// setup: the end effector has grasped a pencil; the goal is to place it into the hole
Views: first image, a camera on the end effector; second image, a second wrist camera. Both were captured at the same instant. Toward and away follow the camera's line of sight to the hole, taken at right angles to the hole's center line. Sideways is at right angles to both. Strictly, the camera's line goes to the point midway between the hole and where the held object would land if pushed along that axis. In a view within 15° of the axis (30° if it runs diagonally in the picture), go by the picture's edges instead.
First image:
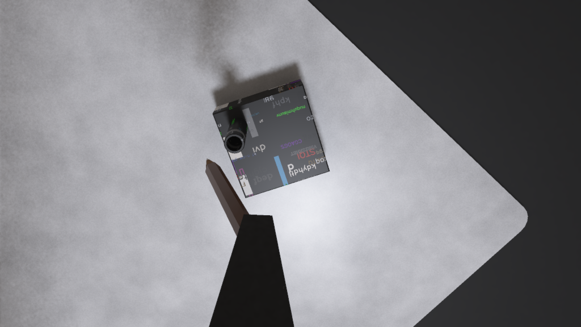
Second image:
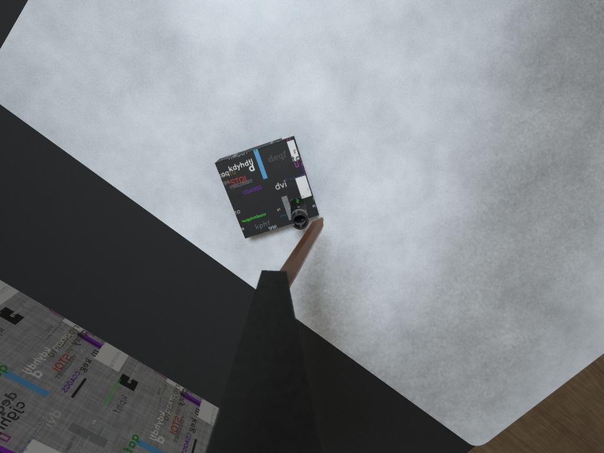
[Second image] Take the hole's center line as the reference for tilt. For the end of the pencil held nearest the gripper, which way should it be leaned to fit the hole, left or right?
right

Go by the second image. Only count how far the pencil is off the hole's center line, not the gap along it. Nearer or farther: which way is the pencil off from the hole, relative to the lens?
Nearer

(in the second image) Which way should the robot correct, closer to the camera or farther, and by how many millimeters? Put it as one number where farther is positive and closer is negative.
+2.5 mm

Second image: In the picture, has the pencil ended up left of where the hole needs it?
No

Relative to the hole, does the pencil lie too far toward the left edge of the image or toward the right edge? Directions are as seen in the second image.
It lies too far toward the right edge.

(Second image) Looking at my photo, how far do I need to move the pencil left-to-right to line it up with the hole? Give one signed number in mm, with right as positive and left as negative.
-14.9 mm
